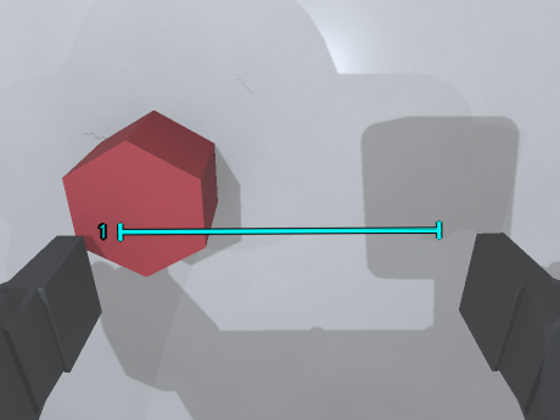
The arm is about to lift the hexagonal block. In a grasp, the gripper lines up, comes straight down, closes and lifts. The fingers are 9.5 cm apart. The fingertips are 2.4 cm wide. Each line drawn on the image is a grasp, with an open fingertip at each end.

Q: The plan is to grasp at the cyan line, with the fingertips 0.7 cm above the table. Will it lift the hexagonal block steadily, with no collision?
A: No.
